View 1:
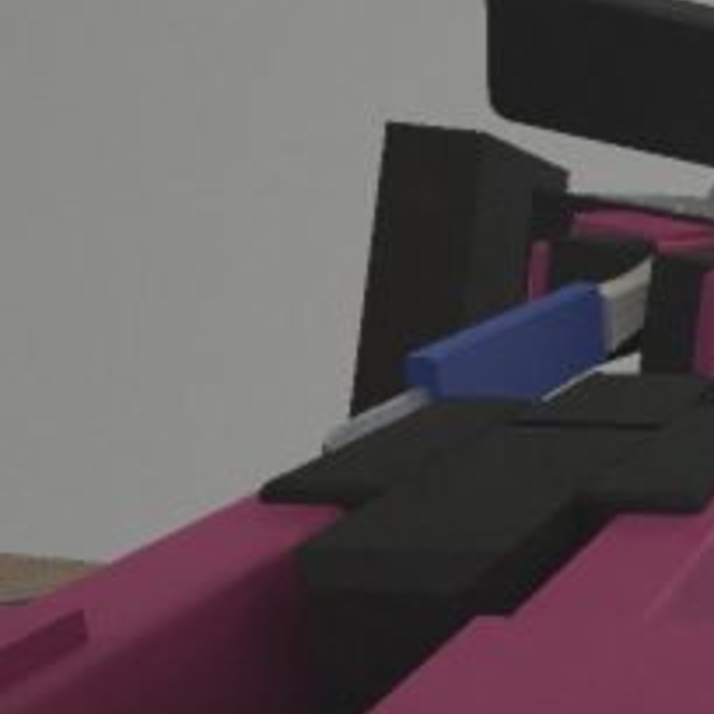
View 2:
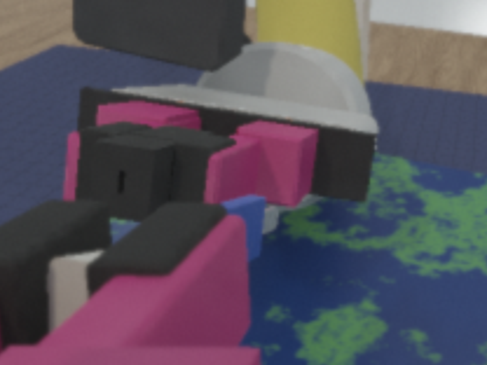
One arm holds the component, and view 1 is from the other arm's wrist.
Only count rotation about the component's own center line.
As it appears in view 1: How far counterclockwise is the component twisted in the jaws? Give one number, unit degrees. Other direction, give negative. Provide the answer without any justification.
6
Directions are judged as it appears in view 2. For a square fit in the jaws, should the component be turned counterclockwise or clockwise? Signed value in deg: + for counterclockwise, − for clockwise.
6
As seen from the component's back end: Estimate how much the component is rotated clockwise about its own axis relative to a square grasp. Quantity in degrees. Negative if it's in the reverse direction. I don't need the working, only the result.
6
